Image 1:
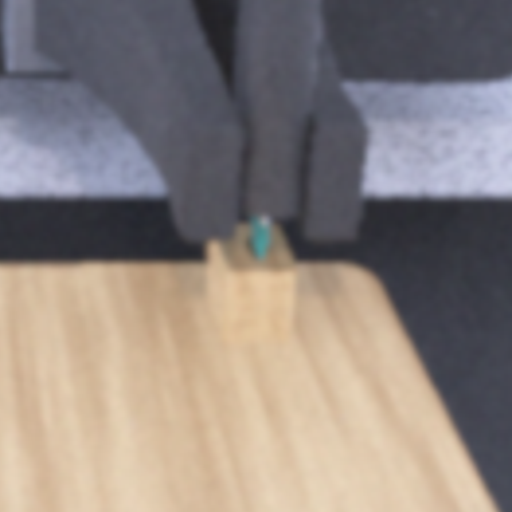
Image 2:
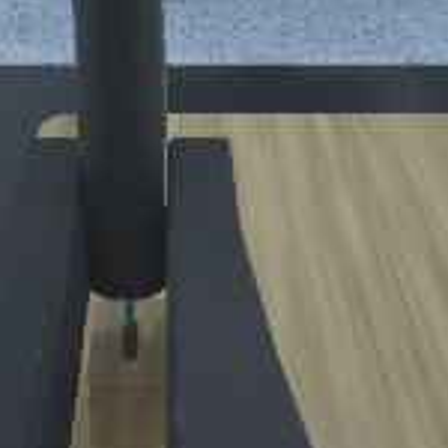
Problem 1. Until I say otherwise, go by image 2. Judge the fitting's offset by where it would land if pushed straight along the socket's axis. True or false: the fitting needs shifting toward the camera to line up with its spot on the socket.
True
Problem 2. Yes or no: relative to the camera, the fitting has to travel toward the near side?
Yes
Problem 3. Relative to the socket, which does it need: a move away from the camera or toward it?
toward
